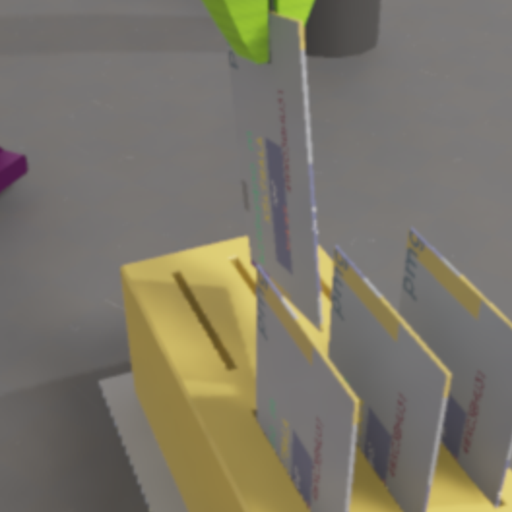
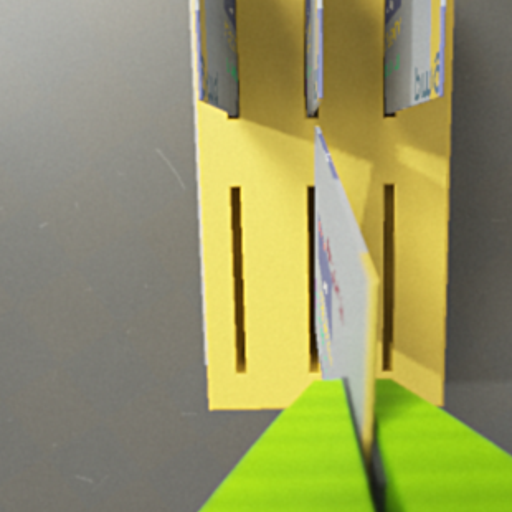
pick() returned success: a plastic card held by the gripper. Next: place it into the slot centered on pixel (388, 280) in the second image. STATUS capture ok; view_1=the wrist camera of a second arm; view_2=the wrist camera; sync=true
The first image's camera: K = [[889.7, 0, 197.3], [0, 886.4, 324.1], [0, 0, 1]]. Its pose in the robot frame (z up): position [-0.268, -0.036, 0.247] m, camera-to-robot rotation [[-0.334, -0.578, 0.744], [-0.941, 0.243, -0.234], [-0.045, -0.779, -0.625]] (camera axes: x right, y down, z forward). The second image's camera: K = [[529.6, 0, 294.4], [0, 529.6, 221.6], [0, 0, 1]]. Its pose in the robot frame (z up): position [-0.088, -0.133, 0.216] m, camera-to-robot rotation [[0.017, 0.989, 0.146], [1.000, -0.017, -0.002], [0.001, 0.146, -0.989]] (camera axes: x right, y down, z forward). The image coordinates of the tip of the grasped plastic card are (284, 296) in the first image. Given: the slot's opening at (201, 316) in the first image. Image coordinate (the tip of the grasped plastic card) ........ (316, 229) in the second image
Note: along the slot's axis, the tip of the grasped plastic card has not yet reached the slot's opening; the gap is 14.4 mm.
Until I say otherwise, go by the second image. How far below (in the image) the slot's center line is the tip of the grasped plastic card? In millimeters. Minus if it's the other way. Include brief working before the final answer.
Tip at (316, 229), slot at (388, 280)
Gap along the axis ≈ 14.4 mm
Pushed straight in, it lands at (314, 221)
Its miss has a component of 59.3 px up in the image
Scale that way ≈ 3.4 px/mm
Offset = 59.3 / 3.4 = 17.4 mm
Final answer: -17.4
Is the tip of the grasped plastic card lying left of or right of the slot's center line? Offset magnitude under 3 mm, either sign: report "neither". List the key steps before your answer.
Tip at (316, 229), slot at (388, 280)
Gap along the axis ≈ 14.4 mm
Pushed straight in, it lands at (314, 221)
Its miss has a component of 74.9 px left
Scale that way ≈ 3.47 px/mm
Offset = 74.9 / 3.47 = 21.6 mm
Final answer: left
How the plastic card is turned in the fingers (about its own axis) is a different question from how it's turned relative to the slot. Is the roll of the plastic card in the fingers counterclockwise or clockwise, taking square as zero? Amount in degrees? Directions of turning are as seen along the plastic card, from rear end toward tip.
0 degrees
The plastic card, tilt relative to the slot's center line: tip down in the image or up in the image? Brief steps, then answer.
Tip at (316, 229)
50 mm back along its center line: (334, 331)
If it were straight, that would be at (329, 277)
The difference has a component of 55.8 px down in the image
At about 5.75 px/mm, that's 55.8 / 5.75 = 9.7 mm
Its rear end leans asin(9.7 / 50) = 11° that way, so its tip points up in the image
Final answer: up
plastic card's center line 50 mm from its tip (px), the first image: (270, 140)
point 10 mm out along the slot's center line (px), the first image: (200, 292)
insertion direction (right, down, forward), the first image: [0.05, 0.78, 0.63]
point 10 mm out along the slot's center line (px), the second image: (395, 290)
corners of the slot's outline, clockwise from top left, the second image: (384, 184), (395, 184), (393, 372), (382, 372)
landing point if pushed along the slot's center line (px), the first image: (283, 332)
